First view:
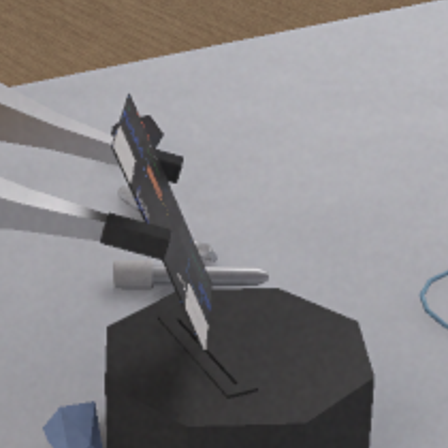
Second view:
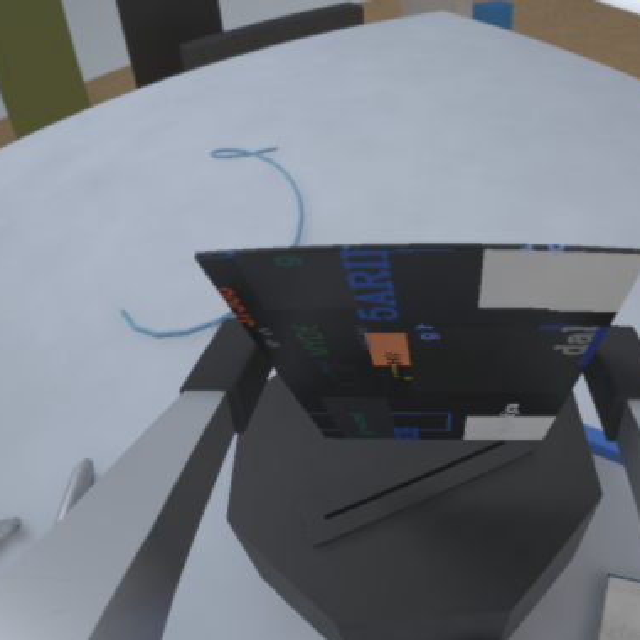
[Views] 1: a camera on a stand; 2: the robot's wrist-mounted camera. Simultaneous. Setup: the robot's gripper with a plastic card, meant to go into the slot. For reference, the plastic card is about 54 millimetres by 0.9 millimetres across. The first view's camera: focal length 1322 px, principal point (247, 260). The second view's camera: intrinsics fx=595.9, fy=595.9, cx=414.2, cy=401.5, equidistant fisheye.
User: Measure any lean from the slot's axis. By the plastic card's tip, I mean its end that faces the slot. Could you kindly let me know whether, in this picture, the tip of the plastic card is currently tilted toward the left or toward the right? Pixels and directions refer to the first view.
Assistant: The tip is tilted toward the right.
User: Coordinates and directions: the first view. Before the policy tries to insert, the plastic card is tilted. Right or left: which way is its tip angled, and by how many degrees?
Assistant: Right, 22 degrees
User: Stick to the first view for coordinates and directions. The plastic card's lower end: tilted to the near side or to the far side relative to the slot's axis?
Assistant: Near side
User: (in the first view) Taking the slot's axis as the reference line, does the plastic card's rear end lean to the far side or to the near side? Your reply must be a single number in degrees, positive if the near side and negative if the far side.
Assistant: -2
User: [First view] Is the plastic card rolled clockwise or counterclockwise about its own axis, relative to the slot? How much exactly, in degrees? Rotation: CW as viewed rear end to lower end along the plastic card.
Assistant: 28° clockwise
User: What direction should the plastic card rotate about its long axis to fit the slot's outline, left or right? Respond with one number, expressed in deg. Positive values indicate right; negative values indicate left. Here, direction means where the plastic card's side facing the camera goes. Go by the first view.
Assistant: 28
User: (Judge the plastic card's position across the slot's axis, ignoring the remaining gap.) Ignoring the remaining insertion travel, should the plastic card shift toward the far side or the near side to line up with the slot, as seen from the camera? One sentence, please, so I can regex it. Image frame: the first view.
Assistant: It should shift toward the far side.
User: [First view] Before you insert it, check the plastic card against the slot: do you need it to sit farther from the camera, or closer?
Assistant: Farther
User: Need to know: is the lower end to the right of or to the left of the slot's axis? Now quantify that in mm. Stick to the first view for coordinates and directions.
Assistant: 0.8 mm right
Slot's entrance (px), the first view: (205, 350)
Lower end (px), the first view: (208, 316)
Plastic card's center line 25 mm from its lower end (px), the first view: (183, 261)
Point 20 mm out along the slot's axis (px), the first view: (206, 305)
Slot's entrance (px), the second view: (418, 478)
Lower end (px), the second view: (433, 437)
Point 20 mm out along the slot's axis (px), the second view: (417, 434)
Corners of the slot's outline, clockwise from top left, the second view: (326, 514), (501, 440), (503, 444), (328, 518)
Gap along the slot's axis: 17.5 mm
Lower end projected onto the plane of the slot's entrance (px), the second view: (433, 475)
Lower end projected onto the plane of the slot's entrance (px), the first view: (207, 355)
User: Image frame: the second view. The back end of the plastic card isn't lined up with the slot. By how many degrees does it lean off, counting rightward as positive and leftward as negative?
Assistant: -2°
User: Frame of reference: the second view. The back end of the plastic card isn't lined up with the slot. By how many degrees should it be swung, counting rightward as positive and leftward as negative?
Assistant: +2°
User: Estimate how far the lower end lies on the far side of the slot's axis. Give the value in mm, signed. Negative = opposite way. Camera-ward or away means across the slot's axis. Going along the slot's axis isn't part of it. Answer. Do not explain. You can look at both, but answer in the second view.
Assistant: 0.9
